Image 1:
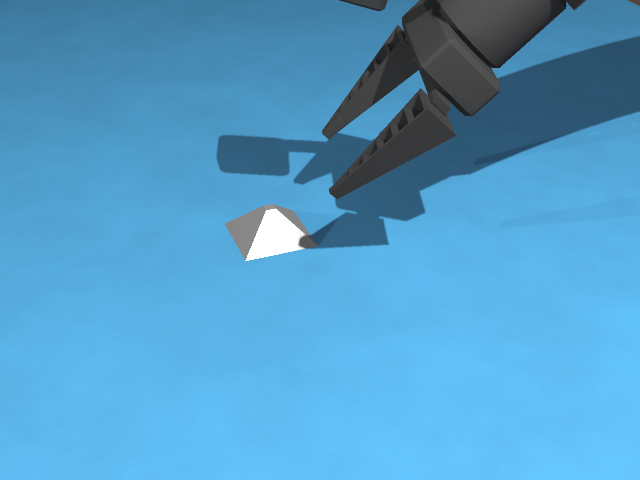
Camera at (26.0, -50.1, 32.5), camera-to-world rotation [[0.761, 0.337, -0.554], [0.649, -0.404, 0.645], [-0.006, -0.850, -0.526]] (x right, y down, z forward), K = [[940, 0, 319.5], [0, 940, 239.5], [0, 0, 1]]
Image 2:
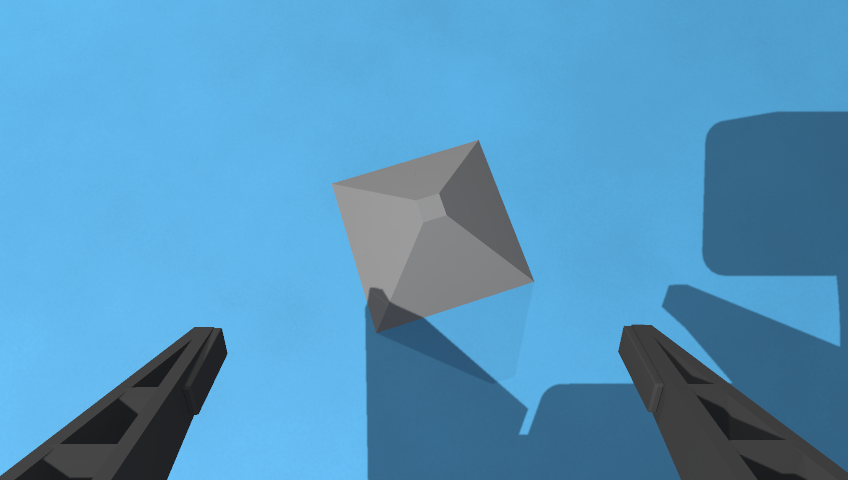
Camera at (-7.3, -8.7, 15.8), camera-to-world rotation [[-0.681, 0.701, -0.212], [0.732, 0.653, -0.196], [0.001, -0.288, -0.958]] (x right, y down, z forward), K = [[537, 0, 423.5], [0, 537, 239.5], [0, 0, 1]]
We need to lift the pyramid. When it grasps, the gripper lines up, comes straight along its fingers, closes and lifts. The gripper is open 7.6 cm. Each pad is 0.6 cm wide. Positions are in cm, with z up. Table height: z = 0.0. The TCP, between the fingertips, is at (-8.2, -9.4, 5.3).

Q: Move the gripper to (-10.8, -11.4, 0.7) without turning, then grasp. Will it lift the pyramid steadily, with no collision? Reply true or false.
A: false

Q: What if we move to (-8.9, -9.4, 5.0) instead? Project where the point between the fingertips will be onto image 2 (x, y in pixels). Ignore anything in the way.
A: (448, 313)

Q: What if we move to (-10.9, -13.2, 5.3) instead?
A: (381, 129)
